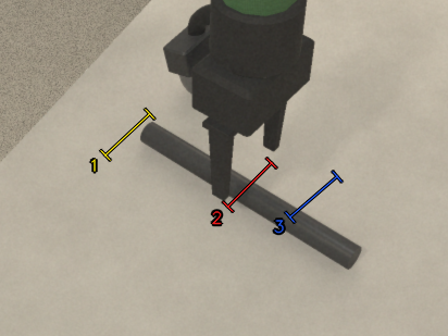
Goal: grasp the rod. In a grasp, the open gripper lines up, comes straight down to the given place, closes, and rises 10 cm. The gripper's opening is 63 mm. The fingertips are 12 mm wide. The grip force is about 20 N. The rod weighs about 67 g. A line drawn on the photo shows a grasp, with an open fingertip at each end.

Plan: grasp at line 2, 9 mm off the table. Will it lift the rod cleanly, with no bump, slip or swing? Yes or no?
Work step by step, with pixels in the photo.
Open fingertips: (228, 206) and (271, 163)
Way in: clear.
The fingers overlap it by 12 mm from their tips.
Width at the pads: 20 mm
Once gripped, the pads press on it head-on.
Weight: about 67 g
Center of mass: (244, 191), 2 mm horizontally from the middle of where it's gripped
The pads can hold that.
Answer: Yes
